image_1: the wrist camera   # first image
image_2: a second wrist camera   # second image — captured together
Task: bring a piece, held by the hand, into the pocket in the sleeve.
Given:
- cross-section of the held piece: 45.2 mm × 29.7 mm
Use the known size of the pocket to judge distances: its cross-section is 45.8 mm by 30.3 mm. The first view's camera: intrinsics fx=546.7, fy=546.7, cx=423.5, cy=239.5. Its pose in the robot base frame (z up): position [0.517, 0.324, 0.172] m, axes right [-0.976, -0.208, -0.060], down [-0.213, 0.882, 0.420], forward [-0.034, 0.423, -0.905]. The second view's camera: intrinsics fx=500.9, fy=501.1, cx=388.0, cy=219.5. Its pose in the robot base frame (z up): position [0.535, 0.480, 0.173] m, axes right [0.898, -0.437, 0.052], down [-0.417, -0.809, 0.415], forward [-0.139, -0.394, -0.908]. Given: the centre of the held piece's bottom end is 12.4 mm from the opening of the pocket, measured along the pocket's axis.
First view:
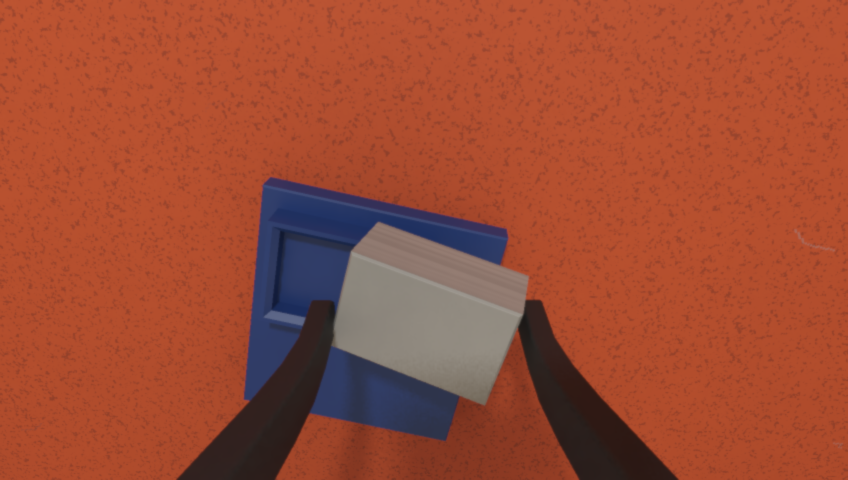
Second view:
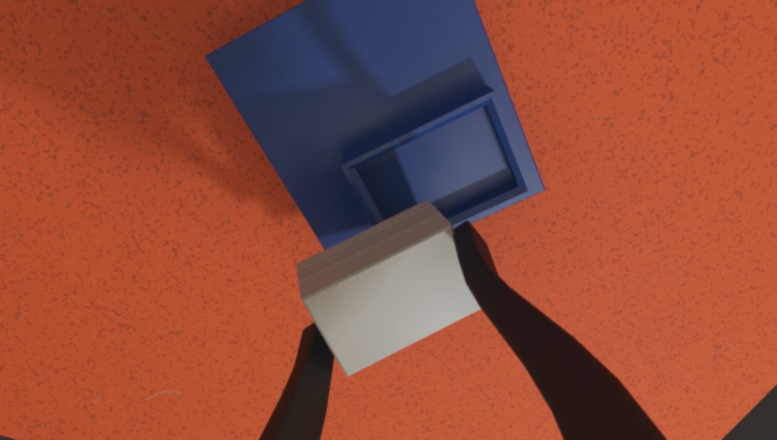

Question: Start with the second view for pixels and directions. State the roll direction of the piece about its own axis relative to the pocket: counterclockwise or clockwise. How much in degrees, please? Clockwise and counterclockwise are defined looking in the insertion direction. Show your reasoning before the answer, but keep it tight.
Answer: Across its leading end, its midline runs from (319, 298) to (441, 238)
Matched to the pocket, that would run from (320, 301) to (439, 235)
So it's rolled about 3° clockwise
So: clockwise, 3°

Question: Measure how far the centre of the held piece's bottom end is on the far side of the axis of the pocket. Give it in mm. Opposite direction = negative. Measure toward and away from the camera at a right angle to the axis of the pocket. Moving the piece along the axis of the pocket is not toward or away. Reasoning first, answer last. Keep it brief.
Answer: The second view: leading end at (380, 268), pocket at (439, 179)
The first view: leading end at (438, 291), pocket at (343, 289)
Let g be the gap along the axis, d the offset away from the second view's camera, and s the offset to the right in the second view
s ≈ -24.7 mm
In the second view it looks 18.8 mm out along the axis: 0.37 g + 0.91 d + 0.19 s = 18.8
In the first view it looks -9.3 mm out along the axis: 0.53 g - 0.84 d - 0.06 s = -9.3
Solving: g = 12.5 mm, d = 20.7 mm
So: 20.7

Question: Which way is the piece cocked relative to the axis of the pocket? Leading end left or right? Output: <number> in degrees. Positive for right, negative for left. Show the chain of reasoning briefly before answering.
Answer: Leading end at (380, 268)
20 mm back along its center line: (395, 298)
If it were straight, that would be at (383, 303)
The difference has a component of 12.6 px right
At about 3.48 px/mm, that's 12.6 / 3.48 = 3.6 mm
Its back end leans asin(3.6 / 20) = 10° that way, so its leading end points left
So: -10

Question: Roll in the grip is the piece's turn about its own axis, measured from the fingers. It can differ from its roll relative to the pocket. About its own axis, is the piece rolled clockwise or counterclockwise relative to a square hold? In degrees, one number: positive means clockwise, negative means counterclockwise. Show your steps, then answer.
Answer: Across its leading end, its midline runs from (319, 298) to (441, 238)
Square in the fingers, that would run from (329, 312) to (432, 224)
So it's rolled about 16° clockwise
So: 16

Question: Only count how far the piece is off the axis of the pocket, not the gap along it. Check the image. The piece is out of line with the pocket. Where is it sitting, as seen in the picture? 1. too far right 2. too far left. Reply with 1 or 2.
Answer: 2

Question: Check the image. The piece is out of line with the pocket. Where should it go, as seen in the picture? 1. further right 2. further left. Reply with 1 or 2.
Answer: 1

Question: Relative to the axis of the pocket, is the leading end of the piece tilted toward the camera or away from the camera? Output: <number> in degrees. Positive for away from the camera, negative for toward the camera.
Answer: 2

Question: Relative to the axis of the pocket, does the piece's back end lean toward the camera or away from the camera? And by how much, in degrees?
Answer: toward, 2°
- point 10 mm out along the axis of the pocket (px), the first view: (336, 306)
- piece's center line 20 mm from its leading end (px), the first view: (422, 325)
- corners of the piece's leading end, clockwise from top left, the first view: (380, 223), (525, 276), (493, 355), (359, 304)
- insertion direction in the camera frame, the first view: [0.06, -0.42, 0.91]
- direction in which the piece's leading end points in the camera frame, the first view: [0.24, -0.36, 0.90]
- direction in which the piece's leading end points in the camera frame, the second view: [-0.22, -0.34, 0.91]
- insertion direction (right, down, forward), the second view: [-0.05, -0.41, 0.91]
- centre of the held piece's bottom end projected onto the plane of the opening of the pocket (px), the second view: (379, 250)
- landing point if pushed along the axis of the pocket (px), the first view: (439, 271)

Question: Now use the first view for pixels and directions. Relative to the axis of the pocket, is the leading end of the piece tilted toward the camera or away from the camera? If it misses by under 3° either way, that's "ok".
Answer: ok
